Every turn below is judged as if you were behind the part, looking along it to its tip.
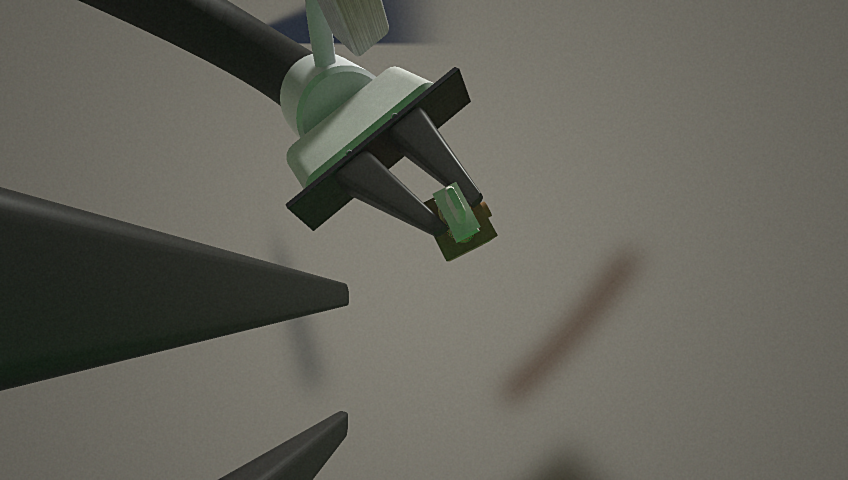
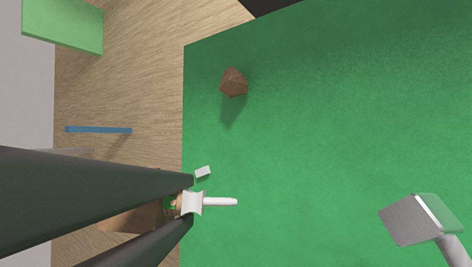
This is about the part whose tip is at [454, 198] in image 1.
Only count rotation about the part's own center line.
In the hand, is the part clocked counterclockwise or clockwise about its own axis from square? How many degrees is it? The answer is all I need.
counterclockwise, 14°
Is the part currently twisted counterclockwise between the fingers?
yes
